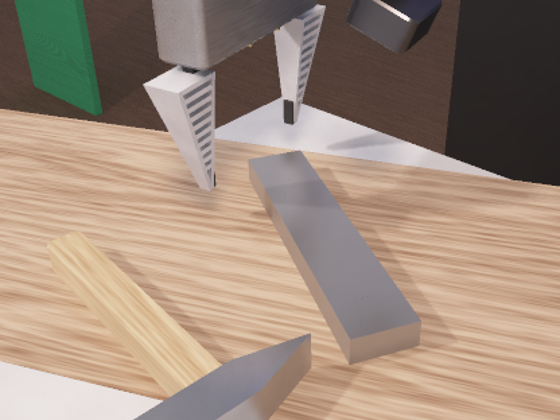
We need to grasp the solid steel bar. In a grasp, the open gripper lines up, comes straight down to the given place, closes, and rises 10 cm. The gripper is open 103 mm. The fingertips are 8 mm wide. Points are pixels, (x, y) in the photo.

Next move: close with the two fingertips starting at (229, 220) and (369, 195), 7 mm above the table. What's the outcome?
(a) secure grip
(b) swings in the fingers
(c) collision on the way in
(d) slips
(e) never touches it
b
